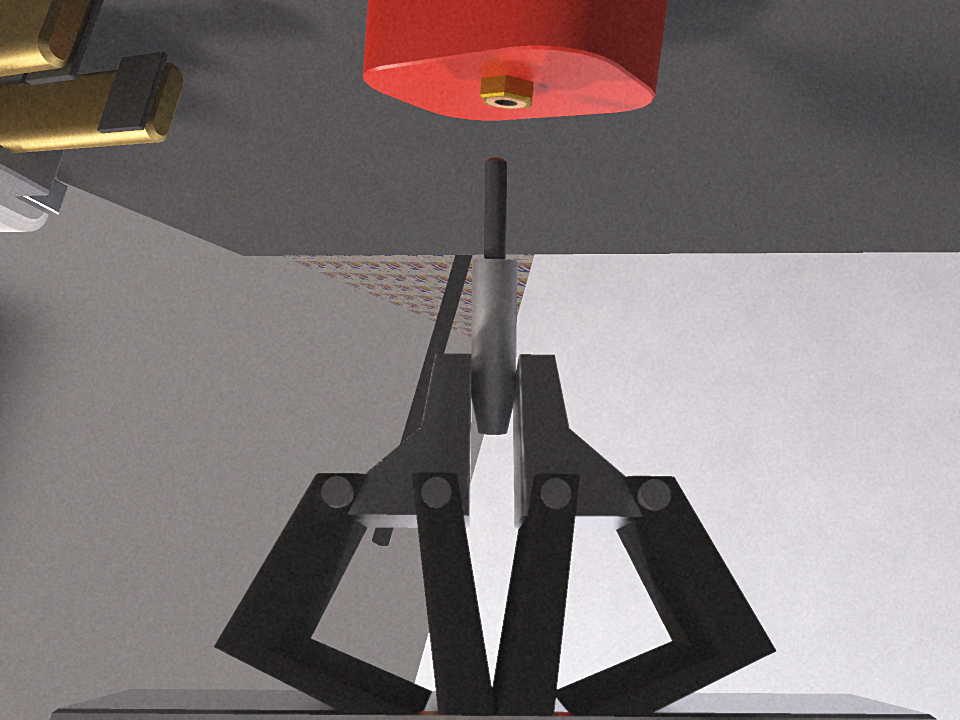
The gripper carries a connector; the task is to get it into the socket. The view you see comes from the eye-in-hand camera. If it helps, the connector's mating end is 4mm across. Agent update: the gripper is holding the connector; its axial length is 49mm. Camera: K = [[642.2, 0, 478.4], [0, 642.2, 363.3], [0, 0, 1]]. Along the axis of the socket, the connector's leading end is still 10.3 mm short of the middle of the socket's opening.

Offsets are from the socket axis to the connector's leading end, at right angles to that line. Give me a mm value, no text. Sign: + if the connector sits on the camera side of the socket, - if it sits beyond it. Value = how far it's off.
1.9
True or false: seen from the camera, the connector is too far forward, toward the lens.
True
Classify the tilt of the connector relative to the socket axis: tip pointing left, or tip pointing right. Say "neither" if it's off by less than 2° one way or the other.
left
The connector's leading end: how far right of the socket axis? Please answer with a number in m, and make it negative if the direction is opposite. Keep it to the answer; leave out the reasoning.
-0.0008
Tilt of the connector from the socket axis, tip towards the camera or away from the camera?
away
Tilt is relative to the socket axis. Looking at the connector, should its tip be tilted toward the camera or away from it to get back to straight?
toward
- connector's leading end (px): (496, 159)
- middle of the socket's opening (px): (506, 102)
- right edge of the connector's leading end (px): (503, 159)
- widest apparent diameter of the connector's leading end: 16 px
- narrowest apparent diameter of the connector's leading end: 4 px
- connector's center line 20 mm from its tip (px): (494, 272)
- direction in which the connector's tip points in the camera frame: [0.01, -1.00, -0.07]
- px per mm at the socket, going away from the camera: 1.5
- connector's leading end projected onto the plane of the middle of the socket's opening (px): (502, 99)
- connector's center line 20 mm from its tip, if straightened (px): (484, 272)
